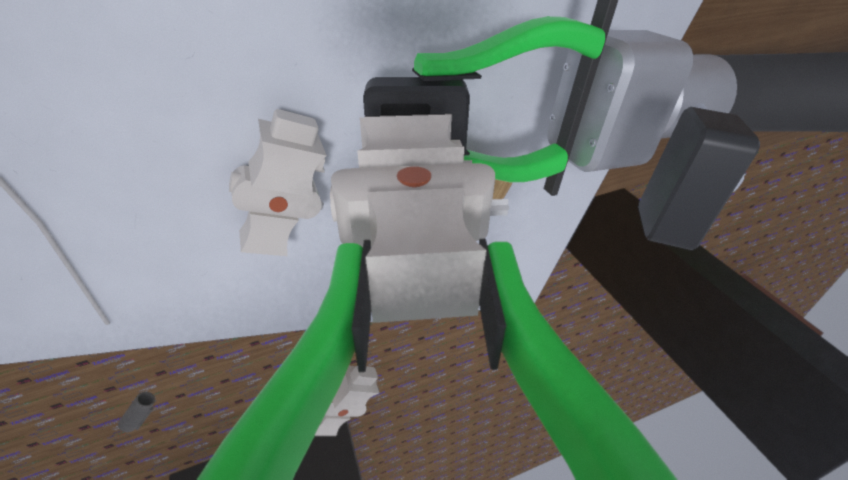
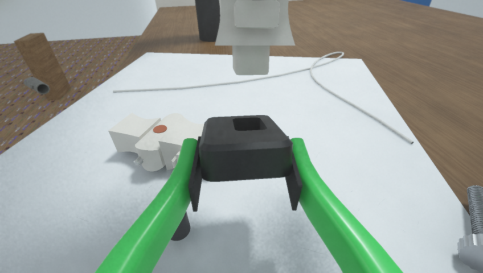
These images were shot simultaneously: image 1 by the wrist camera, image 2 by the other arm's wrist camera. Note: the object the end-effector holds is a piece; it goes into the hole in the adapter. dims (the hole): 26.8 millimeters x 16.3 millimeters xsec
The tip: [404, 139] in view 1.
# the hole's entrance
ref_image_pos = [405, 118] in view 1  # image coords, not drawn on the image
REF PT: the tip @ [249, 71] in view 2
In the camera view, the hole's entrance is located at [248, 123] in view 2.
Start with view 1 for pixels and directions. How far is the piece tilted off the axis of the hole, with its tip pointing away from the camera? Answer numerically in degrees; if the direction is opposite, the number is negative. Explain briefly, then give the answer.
Tip at [404, 139]
50 mm back along its center line: [413, 196]
If it were straight, that would be at [403, 198]
The difference has a component of 2.1 px closer to the camera
At about 2.24 px/mm, that's 2.1 / 2.24 = 0.9 mm
Its back end leans asin(0.9 / 50) = 1° that way, so its tip points farther from the camera
So: 1
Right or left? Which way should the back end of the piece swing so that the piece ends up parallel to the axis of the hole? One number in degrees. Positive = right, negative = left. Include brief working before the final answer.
Tip at [404, 139]
50 mm back along its center line: [413, 196]
If it were straight, that would be at [403, 198]
The difference has a component of 9.1 px right
At about 2.66 px/mm, that's 9.1 / 2.66 = 3.4 mm
Its back end leans asin(3.4 / 50) = 4° that way, so its tip points left
So: -4
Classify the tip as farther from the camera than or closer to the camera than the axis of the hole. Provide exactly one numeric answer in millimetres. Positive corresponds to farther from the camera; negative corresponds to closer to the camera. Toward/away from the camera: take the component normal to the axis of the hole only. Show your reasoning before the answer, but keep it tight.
View 1: tip at [404, 139], hole at [405, 118]
View 2: tip at [249, 71], hole at [248, 123]
Let g be the gap along the axis, d the offset away from view 1's camera, and s the offset to the right in view 1
s ≈ -0.1 mm
In view 1 it looks 9.6 mm out along the axis: 0.39 g + 0.92 d = 9.6
In view 2 it looks 26.0 mm out along the axis: 0.97 g - 0.02 d - 0.25 s = 26.0
Solving: g = 26.8 mm, d = -0.9 mm
So: -0.9
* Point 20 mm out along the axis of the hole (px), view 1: [405, 135]
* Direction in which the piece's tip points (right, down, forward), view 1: [-0.10, -0.61, 0.78]
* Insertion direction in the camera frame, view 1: [-0.03, -0.63, 0.78]
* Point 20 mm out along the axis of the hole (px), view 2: [248, 85]
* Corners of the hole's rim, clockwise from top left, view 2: [232, 118], [259, 117], [268, 129], [235, 131]
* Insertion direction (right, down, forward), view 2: [0.02, 0.95, 0.31]
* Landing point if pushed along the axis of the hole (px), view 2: [250, 123]
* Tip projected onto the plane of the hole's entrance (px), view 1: [405, 117]
